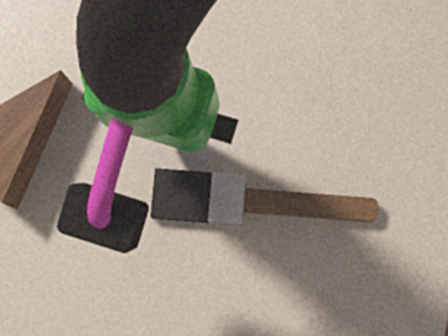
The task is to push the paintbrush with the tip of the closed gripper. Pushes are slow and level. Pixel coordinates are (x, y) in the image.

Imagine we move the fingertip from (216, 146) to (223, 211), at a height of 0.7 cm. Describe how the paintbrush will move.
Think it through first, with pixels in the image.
In the image, it goes mostly down.
The center of mass is at (246, 200).
The push's line passes left of the center of mass.
Pushing down, left of the center of mass, turns it counterclockwise.
Answer: It slides, and turns counterclockwise by about 20° (seen from above).
